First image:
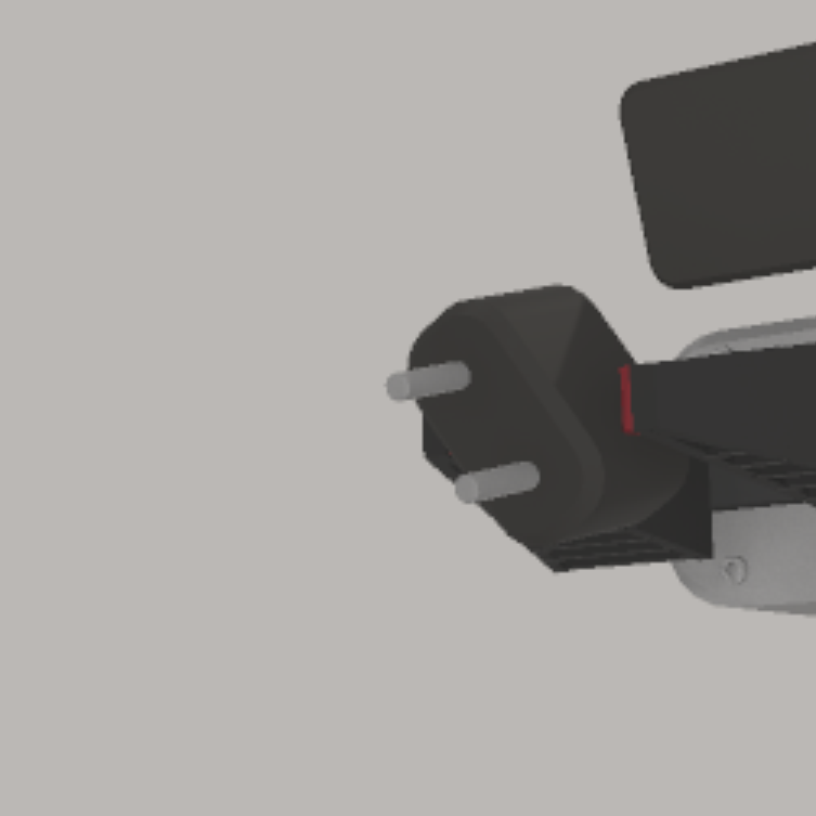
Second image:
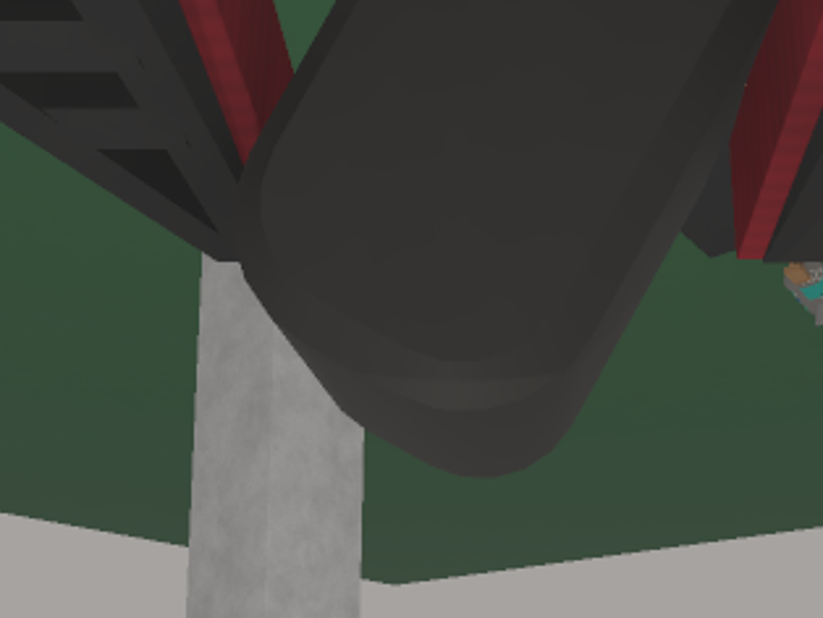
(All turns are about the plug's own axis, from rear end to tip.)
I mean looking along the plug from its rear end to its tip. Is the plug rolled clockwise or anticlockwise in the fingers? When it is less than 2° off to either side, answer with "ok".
Clockwise

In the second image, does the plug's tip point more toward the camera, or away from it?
Away

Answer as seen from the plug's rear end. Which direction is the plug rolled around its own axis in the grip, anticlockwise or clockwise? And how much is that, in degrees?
Clockwise, 29°

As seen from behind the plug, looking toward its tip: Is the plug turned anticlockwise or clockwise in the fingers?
Clockwise
